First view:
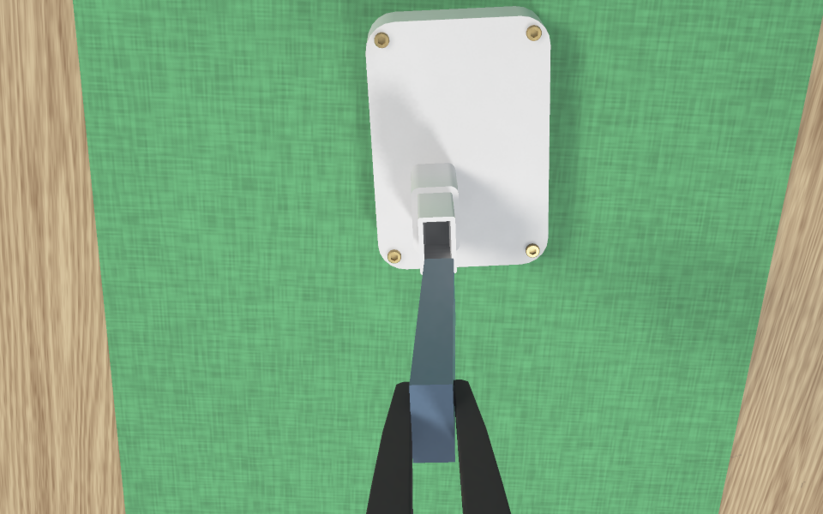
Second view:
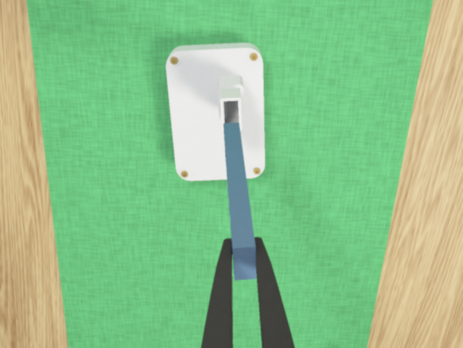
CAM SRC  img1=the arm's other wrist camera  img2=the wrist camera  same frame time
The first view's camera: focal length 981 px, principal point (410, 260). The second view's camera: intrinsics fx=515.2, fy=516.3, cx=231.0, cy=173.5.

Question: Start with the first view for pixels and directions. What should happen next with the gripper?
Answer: Tilt the held piece's tail end 10 deg away from the viewer, pivoting on its tip. Move the held piece 1.5 mm away from the viewer. Then push it straight in.
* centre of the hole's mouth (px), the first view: (437, 246)
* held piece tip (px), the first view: (440, 286)
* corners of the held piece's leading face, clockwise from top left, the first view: (424, 259), (453, 258), (455, 312), (426, 313)
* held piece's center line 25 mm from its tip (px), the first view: (438, 314)
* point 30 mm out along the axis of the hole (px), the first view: (440, 289)
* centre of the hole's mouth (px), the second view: (231, 114)
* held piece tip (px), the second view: (231, 136)
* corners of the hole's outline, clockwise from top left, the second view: (223, 101), (238, 100), (239, 128), (224, 128)
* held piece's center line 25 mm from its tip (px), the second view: (234, 163)
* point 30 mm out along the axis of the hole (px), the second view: (231, 133)
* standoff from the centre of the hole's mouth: 30.7 mm
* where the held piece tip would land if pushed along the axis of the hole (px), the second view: (231, 117)
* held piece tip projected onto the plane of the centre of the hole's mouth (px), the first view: (436, 241)
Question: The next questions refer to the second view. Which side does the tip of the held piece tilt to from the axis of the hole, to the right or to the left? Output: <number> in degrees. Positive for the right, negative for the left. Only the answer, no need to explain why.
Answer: -3
